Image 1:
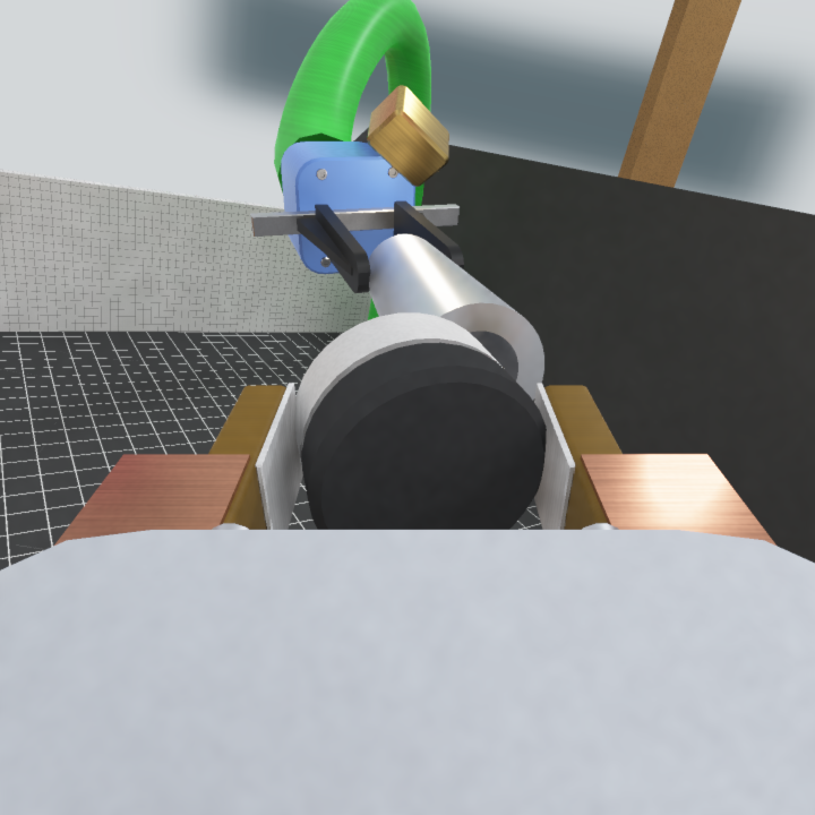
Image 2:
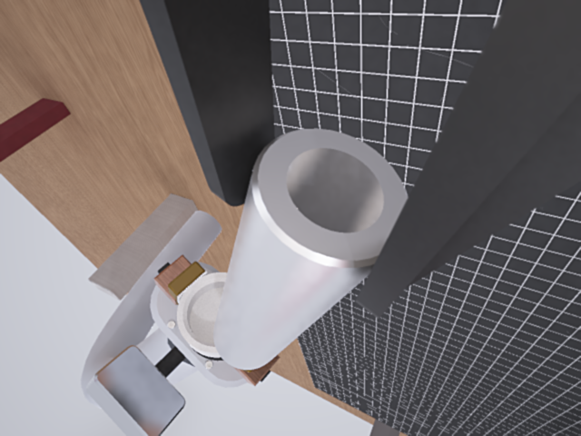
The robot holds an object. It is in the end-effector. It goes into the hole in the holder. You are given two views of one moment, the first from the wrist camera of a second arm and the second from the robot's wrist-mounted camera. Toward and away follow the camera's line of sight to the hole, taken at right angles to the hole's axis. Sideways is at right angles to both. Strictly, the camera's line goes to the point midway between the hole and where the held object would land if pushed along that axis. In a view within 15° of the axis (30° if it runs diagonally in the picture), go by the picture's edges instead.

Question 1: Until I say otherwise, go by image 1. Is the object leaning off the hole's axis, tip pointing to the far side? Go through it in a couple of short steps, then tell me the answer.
Tip at (477, 372)
50 mm back along its center line: (434, 315)
If it were straight, that would be at (415, 298)
The difference has a component of 23.7 px to the far side
At about 3.07 px/mm, that's 23.7 / 3.07 = 7.7 mm
Its back end leans asin(7.7 / 50) = 9° that way, so its tip points to the near side
Final answer: No
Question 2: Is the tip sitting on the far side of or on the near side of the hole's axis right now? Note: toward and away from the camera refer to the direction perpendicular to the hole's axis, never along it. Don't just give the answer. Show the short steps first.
Image 1: tip at (477, 372), hole at (399, 412)
Image 2: tip at (248, 332), hole at (218, 310)
Let g be the gap along the axis, d the offset away from image 1's camera, and s the offset to the right in image 1
s ≈ 17.7 mm
In image 1 it looks 0.0 mm out along the axis: 0.55 g - 0.83 d + 0.12 s = 0.0
In image 2 it looks 9.4 mm across the axis (right is positive): 1.0 d - 0.08 s = 9.4
Solving: g = 12.5 mm, d = 10.8 mm
Final answer: Far side
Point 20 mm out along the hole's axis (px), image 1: (377, 367)
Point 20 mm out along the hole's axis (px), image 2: (214, 297)
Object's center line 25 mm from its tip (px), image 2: (257, 317)
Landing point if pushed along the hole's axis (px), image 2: (248, 338)
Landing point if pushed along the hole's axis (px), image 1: (499, 399)
